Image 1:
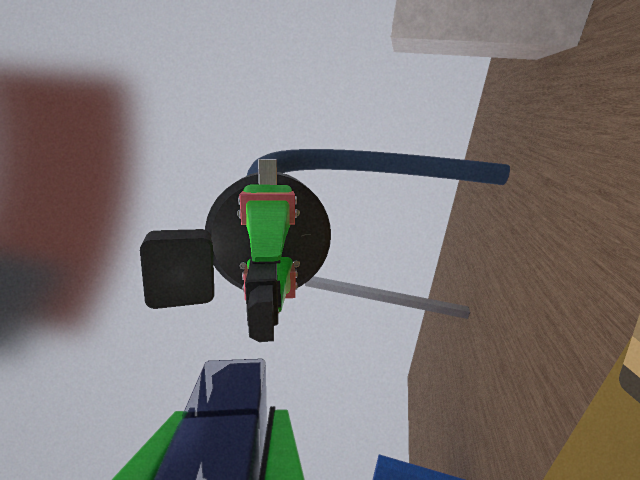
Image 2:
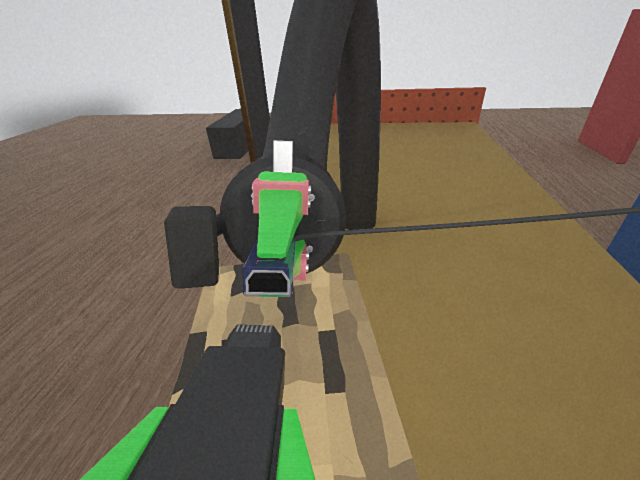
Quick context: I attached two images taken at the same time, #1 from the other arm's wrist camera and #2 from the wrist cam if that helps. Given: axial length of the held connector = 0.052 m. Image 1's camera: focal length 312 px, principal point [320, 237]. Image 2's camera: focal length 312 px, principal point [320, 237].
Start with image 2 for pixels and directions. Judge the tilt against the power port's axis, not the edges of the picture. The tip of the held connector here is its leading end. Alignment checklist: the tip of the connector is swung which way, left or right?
right
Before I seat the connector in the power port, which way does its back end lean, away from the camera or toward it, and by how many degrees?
Toward the camera, by 3 degrees.
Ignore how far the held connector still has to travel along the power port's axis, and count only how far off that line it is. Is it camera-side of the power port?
No.
